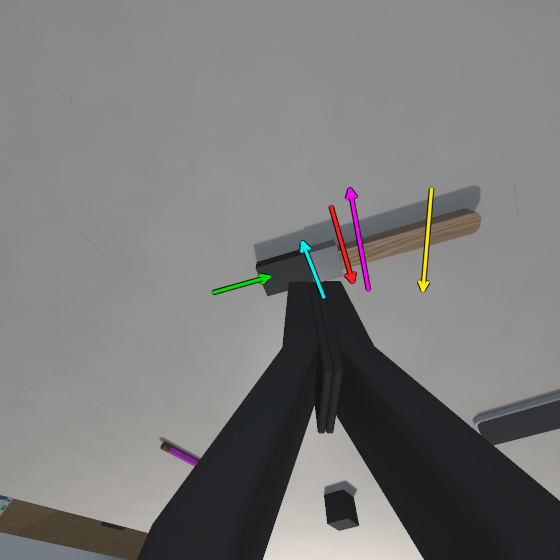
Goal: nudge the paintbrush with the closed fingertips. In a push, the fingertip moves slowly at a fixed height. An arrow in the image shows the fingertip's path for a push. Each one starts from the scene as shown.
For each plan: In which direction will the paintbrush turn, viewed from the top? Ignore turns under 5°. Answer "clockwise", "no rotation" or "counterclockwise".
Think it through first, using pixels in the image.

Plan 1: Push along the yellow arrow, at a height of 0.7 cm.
Center of mass: (348, 255)
Path: (431, 189) to (423, 290)
Looking along the push, its line passes 6.4 cm left of the center of mass.
Pushing on the left turns it clockwise.
Answer: clockwise

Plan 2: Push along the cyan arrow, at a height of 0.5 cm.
Center of mass: (348, 255)
Path: (323, 297) to (302, 242)
Looking along the push, its line passes 3.3 cm left of the center of mass.
Pushing on the left turns it clockwise.
Answer: clockwise
